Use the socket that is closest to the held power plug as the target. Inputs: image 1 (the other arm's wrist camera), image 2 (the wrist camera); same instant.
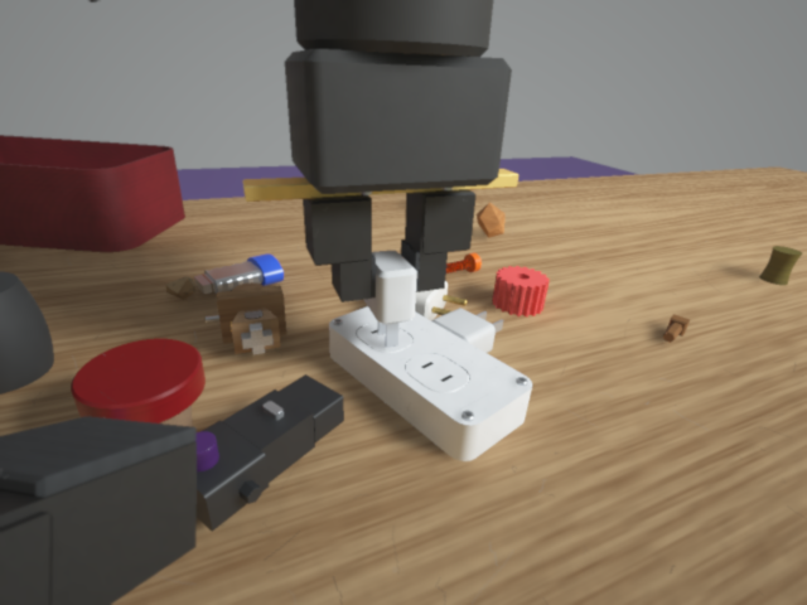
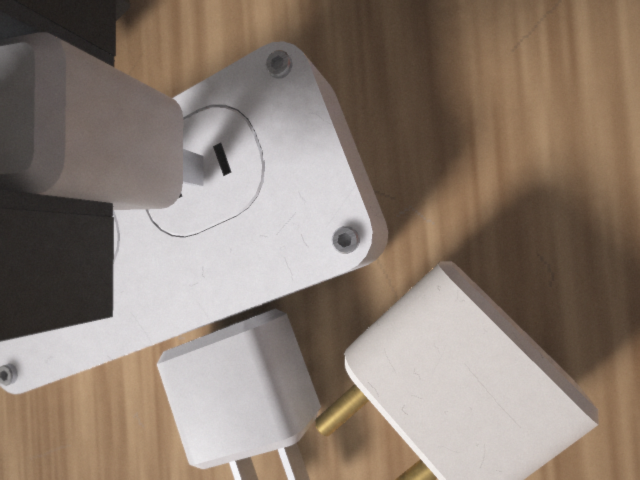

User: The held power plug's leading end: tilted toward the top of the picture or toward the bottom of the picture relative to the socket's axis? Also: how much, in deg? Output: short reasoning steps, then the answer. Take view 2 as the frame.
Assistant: Leading end at (175, 173)
30 mm back along its center line: (53, 141)
If it were straight, that would be at (51, 144)
The difference has a component of 3.6 px toward the top of the picture
At about 6.78 px/mm, that's 3.6 / 6.78 = 0.5 mm
Its rear end leans asin(0.5 / 30) = 1° that way, so its leading end points toward the bottom of the picture
So: 1° down
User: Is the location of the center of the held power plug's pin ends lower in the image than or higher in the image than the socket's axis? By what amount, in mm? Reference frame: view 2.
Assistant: 1.4 mm lower
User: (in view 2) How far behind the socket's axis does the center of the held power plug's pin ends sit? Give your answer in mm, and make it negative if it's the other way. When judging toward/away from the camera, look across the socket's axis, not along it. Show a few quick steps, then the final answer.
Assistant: View 2: leading end at (175, 173), socket at (197, 171)
View 1: leading end at (387, 339), socket at (384, 336)
Let g be the gap along the axis, d the offset away from view 2's camera, and s the offset downward in view 2
s ≈ 1.4 mm
In view 2 it looks 4.4 mm out along the axis: 0.56 g + 0.83 d - 0.01 s = 4.4
In view 1 it looks -1.9 mm out along the axis: 0.85 g - 0.53 d + 0.05 s = -1.9
Solving: g = 0.7 mm, d = 4.8 mm
So: +4.8
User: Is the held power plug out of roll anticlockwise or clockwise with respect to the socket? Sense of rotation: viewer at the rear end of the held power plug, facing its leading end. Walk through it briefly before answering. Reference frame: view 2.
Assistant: Across its leading end, its midline runs from (175, 187) to (175, 158)
Matched to the socket, that would run from (179, 186) to (170, 159)
So it's rolled about 21° clockwise
So: Clockwise
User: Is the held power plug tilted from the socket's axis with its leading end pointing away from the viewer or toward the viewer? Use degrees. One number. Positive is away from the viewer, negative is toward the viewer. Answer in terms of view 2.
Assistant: +1
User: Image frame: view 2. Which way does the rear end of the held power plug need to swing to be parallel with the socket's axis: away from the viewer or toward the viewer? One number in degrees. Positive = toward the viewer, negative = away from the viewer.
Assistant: -1
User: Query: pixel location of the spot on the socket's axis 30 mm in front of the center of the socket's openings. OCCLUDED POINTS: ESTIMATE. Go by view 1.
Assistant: (386, 283)
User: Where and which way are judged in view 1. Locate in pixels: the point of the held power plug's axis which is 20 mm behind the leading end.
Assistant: (388, 305)
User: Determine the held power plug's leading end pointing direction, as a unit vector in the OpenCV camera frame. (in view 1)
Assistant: [-0.03, 0.89, 0.46]
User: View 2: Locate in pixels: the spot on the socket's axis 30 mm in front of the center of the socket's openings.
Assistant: (81, 142)
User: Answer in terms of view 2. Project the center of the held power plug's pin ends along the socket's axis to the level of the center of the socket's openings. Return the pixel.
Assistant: (177, 173)
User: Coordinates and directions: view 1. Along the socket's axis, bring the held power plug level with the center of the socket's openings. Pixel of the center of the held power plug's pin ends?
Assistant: (387, 341)
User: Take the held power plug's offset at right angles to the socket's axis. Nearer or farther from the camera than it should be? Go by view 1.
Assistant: nearer
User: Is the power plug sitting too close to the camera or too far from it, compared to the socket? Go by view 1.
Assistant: Too close
